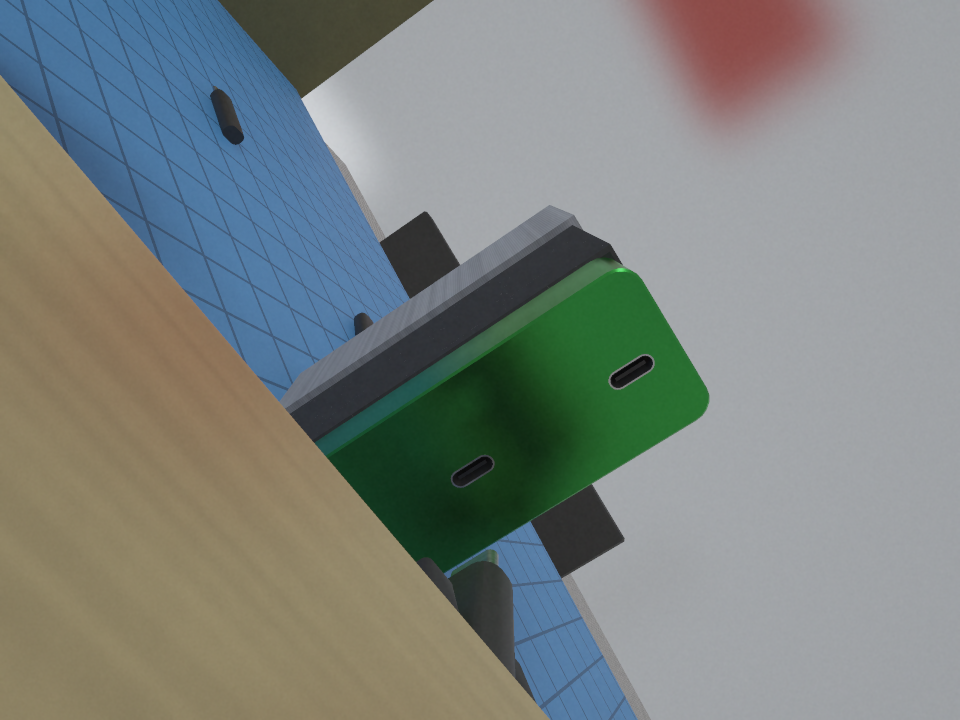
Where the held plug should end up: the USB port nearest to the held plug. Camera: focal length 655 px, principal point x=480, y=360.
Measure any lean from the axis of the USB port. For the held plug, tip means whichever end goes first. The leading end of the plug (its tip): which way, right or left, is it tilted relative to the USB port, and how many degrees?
Right, 4°
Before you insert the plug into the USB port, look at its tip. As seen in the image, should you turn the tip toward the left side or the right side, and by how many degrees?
The left side, 4 degrees
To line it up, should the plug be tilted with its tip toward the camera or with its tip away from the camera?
Tilt it 3° with its tip toward the camera.
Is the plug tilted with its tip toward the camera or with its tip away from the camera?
It's tilted 3° with its tip away from the camera.
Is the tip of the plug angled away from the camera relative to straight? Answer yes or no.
yes
